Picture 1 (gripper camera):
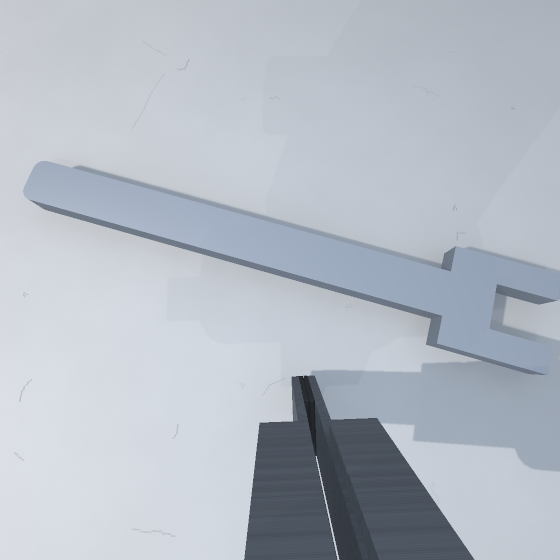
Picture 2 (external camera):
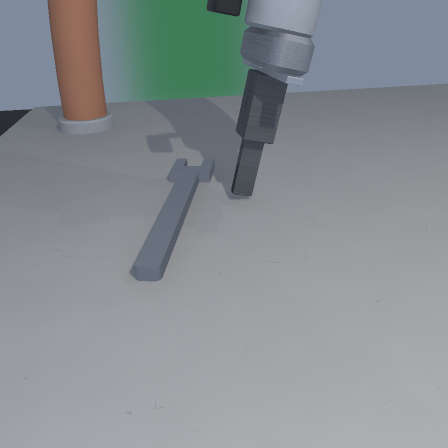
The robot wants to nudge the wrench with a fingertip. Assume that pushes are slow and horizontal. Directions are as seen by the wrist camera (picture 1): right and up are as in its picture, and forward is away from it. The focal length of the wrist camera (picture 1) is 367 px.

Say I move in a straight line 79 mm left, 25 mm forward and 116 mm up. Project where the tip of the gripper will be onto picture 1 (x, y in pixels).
(145, 155)

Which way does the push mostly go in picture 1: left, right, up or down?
up

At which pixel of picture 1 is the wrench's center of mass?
(303, 257)

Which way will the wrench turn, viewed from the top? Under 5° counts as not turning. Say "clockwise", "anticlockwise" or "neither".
clockwise

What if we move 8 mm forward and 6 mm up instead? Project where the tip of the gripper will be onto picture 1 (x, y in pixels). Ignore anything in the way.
(302, 379)

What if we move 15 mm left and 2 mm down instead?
(269, 403)

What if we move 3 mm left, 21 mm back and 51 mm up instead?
(299, 283)
